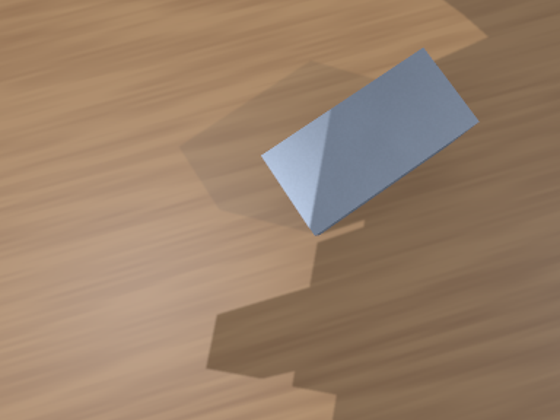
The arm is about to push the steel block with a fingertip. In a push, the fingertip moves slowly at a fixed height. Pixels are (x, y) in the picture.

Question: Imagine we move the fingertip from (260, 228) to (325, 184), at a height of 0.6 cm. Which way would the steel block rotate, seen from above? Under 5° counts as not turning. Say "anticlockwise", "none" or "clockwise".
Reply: none
